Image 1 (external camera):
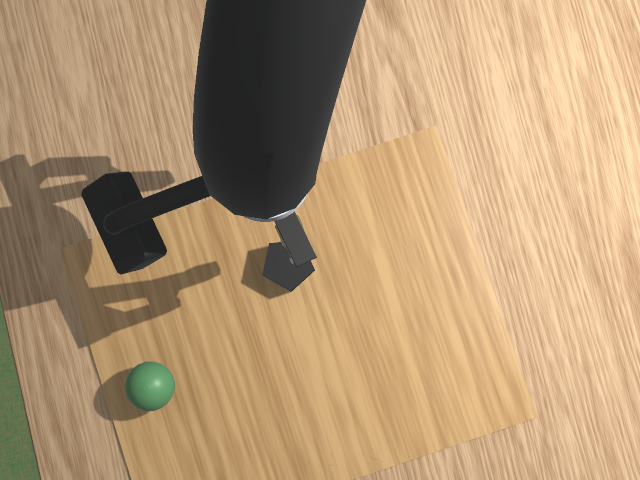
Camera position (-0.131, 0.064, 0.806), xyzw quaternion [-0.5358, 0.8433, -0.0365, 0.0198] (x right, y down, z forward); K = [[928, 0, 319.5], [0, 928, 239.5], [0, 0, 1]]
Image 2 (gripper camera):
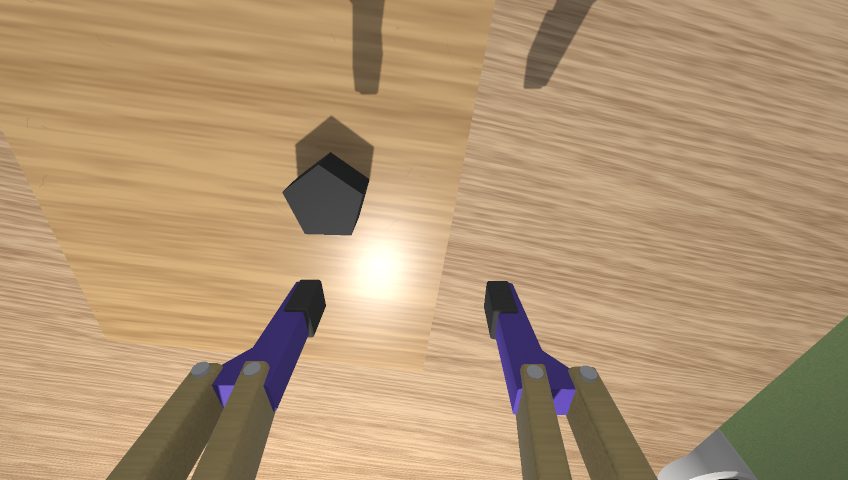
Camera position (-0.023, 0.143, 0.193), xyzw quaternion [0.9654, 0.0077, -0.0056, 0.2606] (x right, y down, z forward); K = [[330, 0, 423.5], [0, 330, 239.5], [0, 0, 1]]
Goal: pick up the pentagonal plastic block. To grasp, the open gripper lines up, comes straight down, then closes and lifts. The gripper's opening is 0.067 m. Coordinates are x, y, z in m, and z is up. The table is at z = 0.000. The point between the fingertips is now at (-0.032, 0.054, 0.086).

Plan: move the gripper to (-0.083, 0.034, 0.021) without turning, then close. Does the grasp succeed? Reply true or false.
false

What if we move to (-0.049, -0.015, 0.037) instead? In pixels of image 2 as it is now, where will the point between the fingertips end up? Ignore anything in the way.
(384, 327)

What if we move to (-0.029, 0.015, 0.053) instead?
(415, 310)

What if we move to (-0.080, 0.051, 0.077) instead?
(298, 284)

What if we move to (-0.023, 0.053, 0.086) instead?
(424, 296)
